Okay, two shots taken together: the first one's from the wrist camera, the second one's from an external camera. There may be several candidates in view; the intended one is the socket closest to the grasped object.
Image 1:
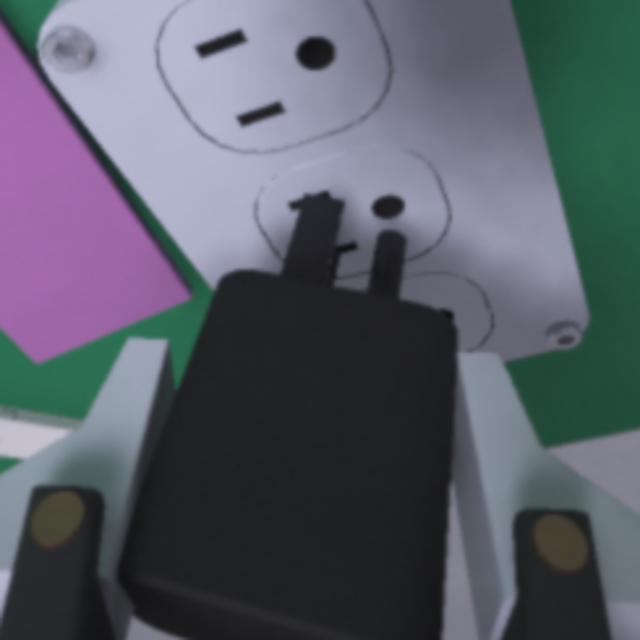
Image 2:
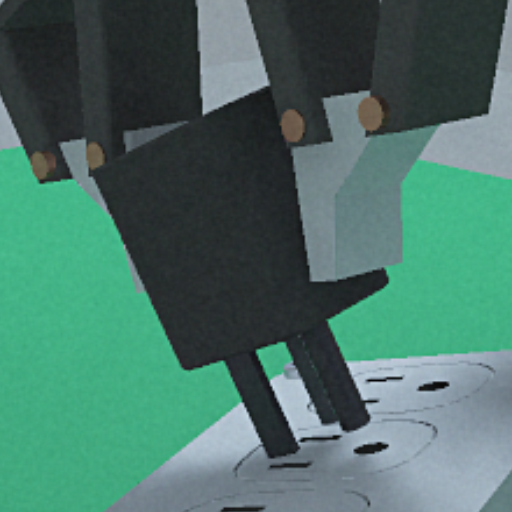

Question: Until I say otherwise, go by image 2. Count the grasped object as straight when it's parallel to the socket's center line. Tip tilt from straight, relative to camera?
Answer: 7° toward the camera.
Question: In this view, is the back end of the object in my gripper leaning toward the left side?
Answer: Yes
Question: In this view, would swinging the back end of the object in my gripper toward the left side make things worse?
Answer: Yes
